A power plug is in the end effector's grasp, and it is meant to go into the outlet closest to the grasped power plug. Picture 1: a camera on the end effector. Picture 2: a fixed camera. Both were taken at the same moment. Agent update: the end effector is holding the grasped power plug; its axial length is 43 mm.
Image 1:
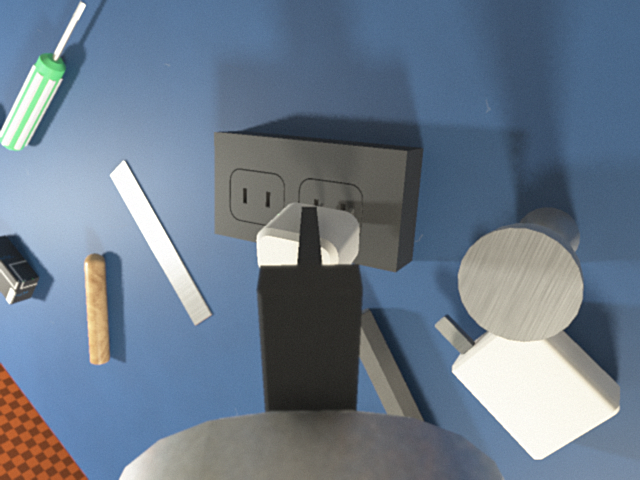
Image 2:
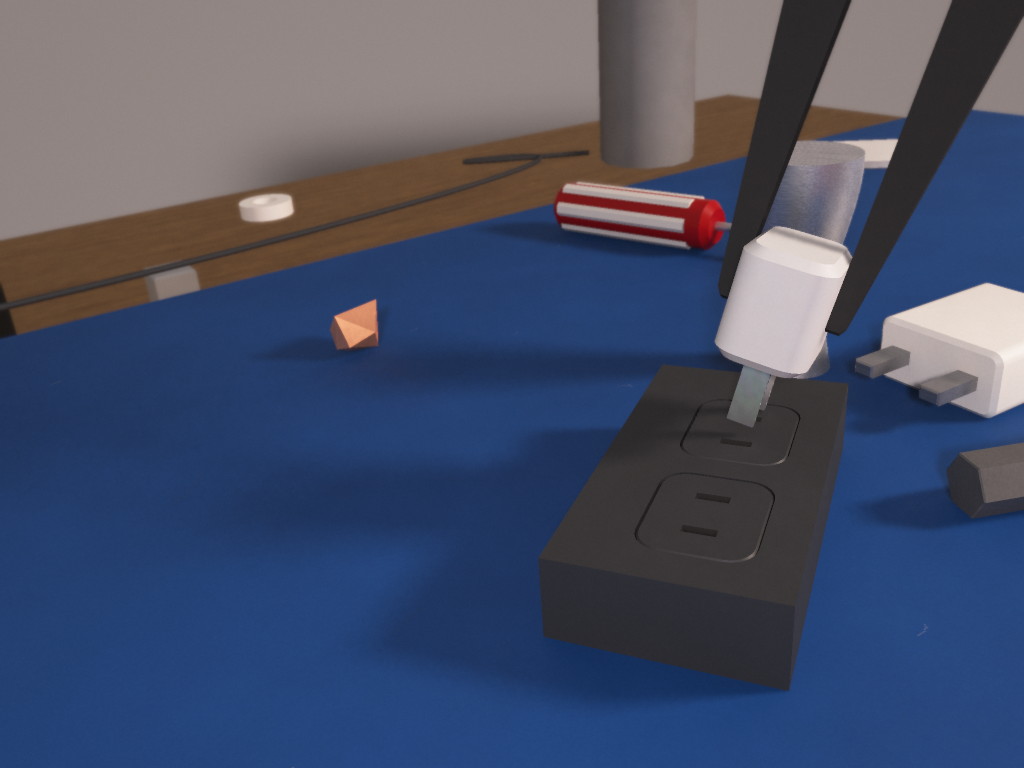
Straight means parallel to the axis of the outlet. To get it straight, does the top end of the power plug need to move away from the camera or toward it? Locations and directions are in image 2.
Toward

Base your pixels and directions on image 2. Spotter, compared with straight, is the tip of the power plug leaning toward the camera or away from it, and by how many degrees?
Toward the camera, 5°

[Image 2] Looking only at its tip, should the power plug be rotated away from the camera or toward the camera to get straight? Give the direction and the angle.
Away from the camera, 5°

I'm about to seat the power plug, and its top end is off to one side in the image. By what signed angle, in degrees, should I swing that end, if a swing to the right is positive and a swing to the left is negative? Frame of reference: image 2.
-15°

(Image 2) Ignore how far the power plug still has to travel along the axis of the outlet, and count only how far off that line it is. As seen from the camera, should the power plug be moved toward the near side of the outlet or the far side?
near

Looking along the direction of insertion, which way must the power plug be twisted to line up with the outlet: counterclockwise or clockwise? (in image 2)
counterclockwise

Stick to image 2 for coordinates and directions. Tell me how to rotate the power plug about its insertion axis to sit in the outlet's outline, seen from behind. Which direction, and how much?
Counterclockwise, 4 degrees

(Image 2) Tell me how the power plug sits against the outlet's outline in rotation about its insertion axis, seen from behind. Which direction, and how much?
Clockwise, 4 degrees

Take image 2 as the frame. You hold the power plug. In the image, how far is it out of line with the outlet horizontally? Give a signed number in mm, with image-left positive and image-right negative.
-0.9 mm
